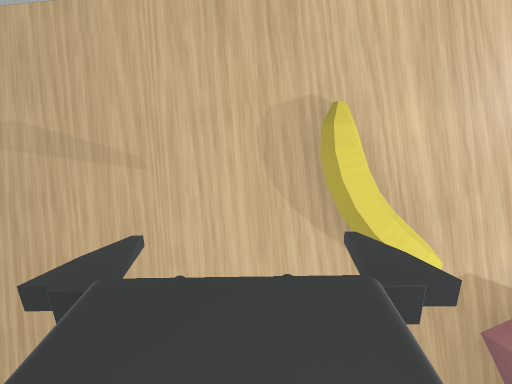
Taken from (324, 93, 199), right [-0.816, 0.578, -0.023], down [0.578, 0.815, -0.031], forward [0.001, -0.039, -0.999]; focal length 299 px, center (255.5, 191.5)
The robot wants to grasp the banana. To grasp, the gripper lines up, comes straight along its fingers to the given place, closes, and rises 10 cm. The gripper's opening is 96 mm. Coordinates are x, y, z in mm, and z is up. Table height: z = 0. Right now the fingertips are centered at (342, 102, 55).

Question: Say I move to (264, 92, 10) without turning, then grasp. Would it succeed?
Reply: Yes

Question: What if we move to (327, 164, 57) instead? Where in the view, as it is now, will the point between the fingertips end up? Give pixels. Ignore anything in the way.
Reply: (345, 330)

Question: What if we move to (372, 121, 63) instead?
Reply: (212, 312)

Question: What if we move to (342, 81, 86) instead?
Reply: (204, 201)

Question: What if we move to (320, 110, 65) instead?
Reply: (292, 225)
